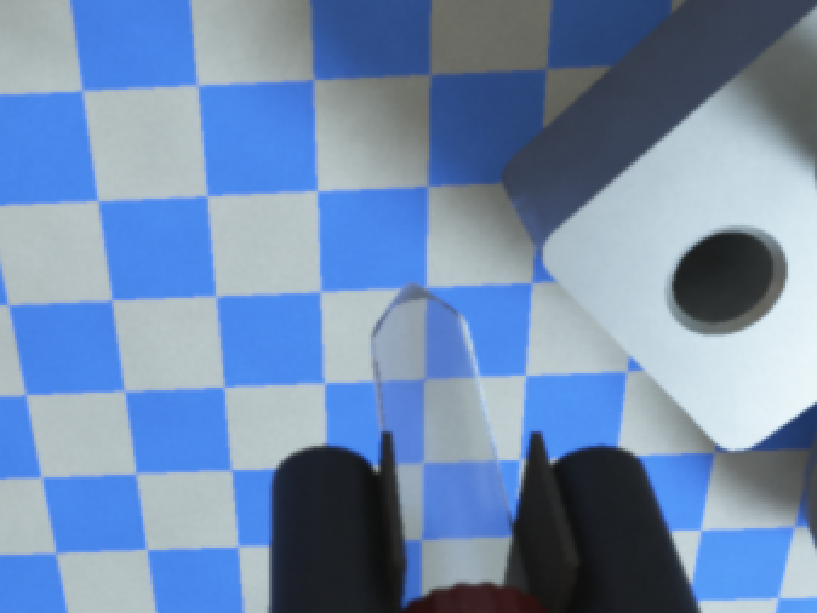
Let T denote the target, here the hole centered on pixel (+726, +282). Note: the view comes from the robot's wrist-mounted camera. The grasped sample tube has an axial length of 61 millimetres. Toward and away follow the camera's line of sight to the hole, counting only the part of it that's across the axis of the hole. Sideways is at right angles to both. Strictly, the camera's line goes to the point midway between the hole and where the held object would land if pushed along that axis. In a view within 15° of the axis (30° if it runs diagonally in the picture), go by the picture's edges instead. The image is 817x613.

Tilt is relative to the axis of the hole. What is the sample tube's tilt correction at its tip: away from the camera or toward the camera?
The tip needs 8° away from the camera.
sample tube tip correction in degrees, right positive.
-4
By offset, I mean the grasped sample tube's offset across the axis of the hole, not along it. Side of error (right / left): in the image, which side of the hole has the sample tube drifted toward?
Left
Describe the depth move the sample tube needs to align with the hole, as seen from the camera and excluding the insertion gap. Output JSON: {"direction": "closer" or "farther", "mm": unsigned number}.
{"direction": "farther", "mm": 21}
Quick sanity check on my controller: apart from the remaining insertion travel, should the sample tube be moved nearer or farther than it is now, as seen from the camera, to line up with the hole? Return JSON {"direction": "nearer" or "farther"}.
{"direction": "farther"}
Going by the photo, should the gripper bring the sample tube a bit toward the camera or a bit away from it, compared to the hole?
A bit away from the camera, 21 mm.
